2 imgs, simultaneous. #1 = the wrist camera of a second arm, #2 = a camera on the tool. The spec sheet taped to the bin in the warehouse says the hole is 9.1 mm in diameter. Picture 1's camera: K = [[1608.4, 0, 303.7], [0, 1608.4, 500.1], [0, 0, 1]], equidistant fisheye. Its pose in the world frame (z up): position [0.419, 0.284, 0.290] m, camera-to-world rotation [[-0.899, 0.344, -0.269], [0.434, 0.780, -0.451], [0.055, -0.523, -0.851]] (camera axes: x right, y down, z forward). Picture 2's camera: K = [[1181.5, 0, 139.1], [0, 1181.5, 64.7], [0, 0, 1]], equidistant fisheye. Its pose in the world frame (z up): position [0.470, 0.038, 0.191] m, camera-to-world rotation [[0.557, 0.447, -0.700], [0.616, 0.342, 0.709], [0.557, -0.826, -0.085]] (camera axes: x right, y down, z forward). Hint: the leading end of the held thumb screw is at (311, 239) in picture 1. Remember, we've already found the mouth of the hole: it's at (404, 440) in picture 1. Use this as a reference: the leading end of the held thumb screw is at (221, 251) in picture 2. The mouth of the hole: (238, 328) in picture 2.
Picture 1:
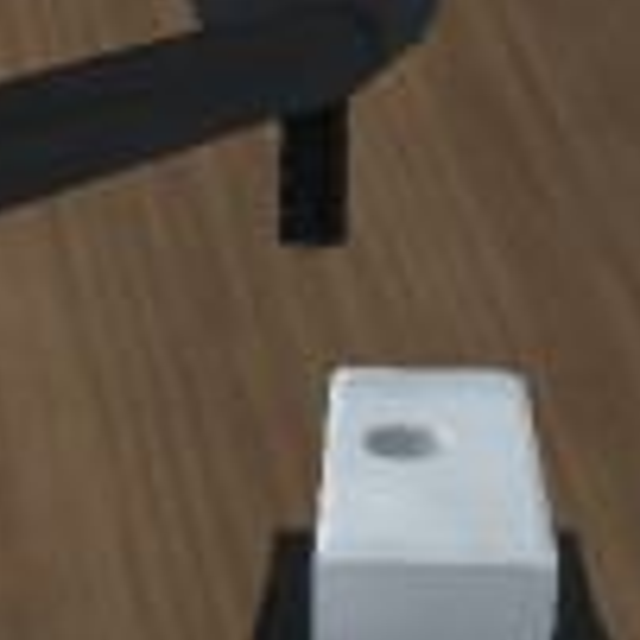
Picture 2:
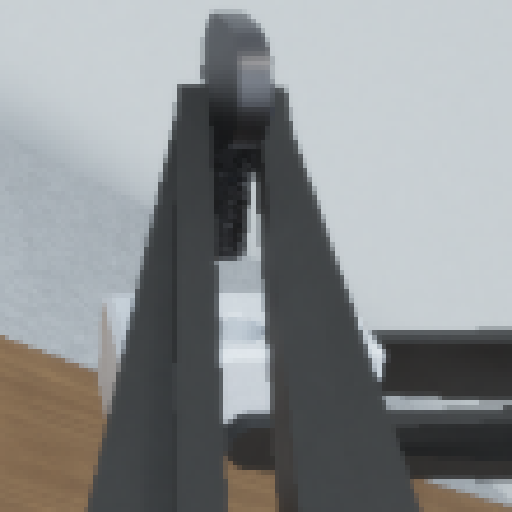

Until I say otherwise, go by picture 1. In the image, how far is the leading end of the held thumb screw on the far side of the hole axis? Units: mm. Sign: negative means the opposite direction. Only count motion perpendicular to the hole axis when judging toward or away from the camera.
8
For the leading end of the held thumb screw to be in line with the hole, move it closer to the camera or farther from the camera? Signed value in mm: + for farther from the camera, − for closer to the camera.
-8
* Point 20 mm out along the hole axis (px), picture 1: (410, 264)
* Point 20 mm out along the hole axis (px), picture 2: (251, 223)
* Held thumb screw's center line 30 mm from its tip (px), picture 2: (236, 67)
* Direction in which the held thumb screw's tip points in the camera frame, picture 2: [-0.05, 0.96, 0.28]
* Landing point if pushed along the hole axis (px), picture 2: (209, 361)
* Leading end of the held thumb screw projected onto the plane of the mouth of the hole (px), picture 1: (309, 410)
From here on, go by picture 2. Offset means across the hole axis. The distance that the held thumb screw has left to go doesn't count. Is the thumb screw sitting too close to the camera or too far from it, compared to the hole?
Too close
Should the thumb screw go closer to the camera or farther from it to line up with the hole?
Farther
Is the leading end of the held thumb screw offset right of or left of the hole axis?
Left
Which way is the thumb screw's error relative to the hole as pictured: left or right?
Left
